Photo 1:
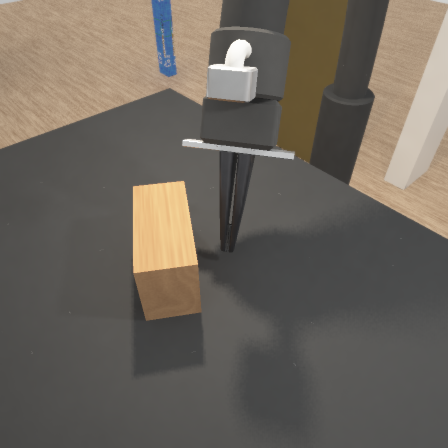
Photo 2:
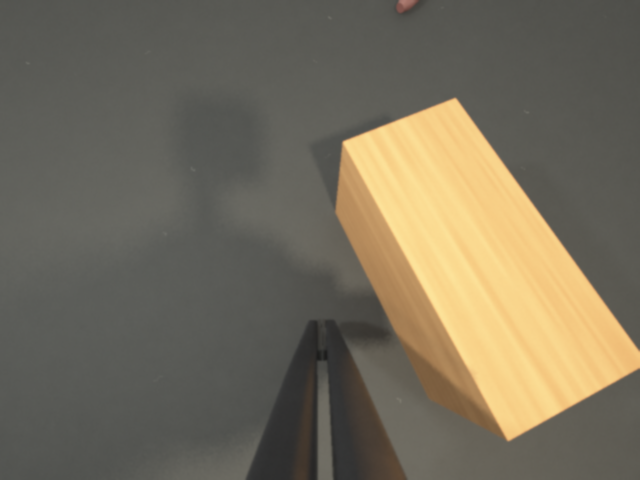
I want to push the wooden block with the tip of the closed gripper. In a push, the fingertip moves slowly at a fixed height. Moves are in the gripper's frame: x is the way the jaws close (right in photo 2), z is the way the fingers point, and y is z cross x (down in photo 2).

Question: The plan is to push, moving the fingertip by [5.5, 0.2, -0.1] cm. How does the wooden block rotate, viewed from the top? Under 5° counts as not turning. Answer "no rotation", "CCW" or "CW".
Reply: CCW

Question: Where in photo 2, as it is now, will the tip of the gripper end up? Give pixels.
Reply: [430, 326]

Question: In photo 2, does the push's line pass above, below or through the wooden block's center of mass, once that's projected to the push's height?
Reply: Below it
